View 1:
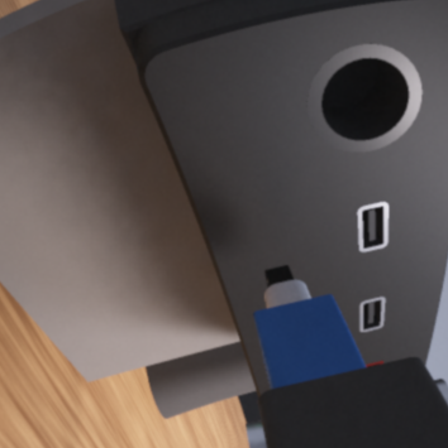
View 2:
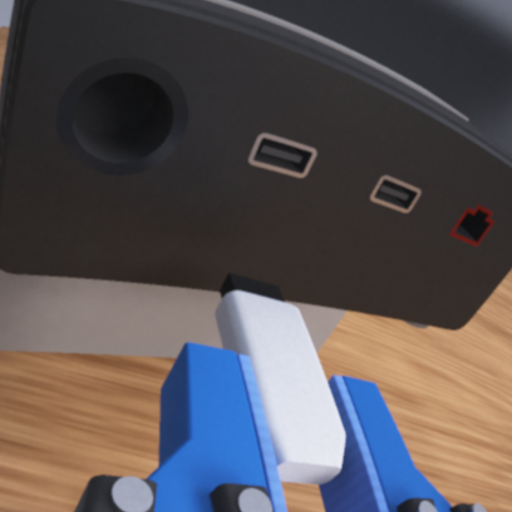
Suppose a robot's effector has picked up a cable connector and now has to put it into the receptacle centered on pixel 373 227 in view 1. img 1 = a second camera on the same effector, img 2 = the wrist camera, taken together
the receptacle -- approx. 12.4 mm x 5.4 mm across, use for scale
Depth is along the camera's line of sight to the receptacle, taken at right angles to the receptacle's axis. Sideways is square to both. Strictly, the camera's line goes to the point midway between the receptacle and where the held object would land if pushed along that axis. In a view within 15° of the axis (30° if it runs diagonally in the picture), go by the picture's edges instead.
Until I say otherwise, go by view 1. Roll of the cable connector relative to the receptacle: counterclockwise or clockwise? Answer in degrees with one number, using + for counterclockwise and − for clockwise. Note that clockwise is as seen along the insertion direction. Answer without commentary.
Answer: -2
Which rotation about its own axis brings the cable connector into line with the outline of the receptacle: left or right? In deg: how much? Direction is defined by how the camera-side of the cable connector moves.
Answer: 2° left
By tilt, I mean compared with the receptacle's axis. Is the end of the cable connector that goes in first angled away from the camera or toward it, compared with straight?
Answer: away
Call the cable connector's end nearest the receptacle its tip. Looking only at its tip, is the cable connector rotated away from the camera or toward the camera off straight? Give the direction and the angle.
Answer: Away from the camera, 7°
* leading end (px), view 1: x=280, y=288
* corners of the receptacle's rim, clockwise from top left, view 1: x=361, y=210, x=384, y=205, x=383, y=244, x=363, y=249
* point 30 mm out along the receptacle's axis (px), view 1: x=426, y=331
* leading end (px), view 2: x=249, y=287
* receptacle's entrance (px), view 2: x=283, y=156
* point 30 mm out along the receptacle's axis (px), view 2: x=357, y=243
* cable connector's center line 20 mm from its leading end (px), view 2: x=272, y=358
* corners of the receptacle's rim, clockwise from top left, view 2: x=262, y=136, x=313, y=152, x=302, y=174, x=252, y=160
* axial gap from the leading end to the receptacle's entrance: 12.4 mm
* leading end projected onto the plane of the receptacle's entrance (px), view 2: x=230, y=252
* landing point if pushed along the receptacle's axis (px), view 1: x=266, y=248
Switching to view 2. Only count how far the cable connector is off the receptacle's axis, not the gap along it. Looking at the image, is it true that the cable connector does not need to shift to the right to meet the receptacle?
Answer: No
